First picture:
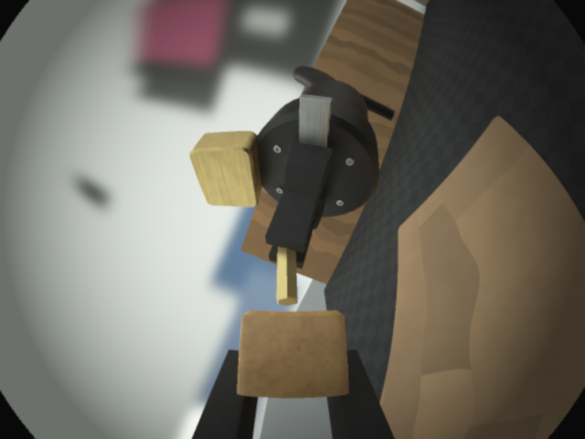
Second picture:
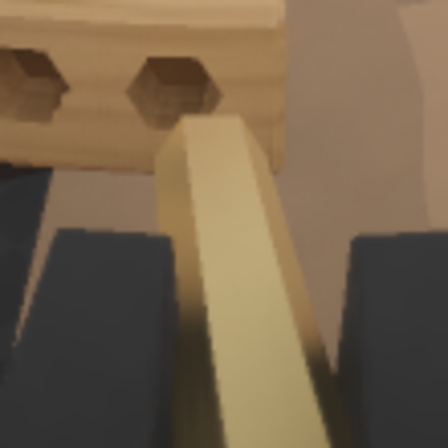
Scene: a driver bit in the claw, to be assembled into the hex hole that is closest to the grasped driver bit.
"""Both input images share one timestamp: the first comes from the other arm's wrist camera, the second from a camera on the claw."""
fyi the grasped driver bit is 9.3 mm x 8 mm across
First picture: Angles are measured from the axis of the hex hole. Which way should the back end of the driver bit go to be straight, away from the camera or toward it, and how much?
Toward the camera, 7 degrees.

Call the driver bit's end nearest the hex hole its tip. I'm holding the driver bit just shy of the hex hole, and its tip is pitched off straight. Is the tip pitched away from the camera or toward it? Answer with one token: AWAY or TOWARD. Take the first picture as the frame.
TOWARD

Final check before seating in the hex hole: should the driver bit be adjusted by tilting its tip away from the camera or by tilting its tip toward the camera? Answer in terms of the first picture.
It should be adjusted by tilting its tip 7° away from the camera.

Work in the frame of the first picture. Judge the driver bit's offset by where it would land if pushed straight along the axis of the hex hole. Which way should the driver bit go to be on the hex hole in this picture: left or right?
right

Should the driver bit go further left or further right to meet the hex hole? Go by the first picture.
right

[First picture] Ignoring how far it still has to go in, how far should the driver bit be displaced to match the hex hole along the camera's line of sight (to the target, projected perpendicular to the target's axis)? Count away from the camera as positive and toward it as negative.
-4.2 mm

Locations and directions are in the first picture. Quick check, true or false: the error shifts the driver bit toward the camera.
False
